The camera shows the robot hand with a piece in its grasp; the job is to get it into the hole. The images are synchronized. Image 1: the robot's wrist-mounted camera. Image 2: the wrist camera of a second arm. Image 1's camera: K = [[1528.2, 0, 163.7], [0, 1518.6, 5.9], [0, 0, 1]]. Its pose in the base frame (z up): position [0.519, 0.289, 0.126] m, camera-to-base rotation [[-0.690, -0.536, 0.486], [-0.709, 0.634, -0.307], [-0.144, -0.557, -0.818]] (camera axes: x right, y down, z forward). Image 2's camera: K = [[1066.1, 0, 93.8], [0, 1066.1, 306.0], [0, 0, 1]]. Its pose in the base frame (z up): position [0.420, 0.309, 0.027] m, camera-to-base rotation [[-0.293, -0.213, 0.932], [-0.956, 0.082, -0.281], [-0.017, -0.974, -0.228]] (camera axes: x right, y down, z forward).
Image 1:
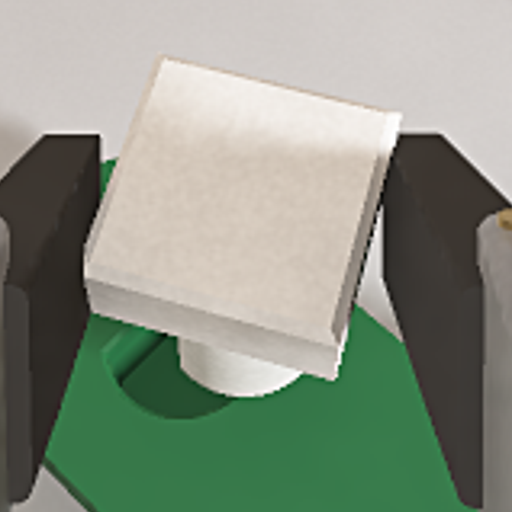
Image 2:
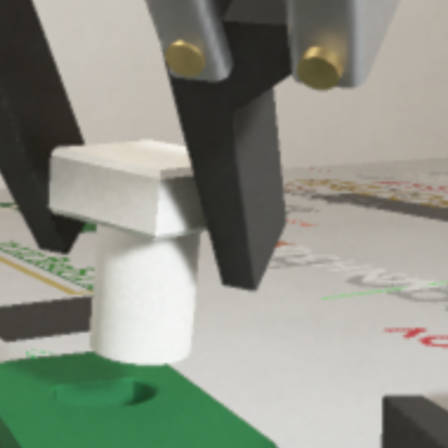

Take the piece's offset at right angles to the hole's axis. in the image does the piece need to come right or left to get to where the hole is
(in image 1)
left
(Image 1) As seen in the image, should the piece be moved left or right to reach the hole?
Left
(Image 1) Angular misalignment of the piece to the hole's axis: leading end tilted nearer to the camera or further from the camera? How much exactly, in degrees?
3 deg further
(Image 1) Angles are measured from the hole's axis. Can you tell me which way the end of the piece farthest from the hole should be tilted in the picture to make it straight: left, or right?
Left
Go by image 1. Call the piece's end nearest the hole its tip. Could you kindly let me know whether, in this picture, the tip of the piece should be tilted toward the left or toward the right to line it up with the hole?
The tip should be tilted toward the right.
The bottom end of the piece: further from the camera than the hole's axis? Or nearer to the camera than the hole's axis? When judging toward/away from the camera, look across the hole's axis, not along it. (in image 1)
nearer
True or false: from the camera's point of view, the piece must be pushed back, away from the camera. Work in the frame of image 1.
True
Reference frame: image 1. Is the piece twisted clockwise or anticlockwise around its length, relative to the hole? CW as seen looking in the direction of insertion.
anticlockwise
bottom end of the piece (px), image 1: [243, 319]
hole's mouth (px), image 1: [182, 337]
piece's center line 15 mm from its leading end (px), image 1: [242, 258]
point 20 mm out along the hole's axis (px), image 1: [154, 257]
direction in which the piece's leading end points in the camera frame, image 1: [0.05, 0.54, 0.84]
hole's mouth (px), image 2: [104, 390]
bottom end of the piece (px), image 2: [139, 346]
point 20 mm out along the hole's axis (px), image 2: [102, 268]
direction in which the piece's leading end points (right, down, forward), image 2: [-0.06, 0.96, 0.29]
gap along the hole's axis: 8.5 mm
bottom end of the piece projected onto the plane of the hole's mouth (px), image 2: [139, 399]
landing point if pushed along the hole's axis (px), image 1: [251, 351]
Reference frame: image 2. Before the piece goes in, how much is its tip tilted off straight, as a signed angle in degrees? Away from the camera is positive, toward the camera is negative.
+4°
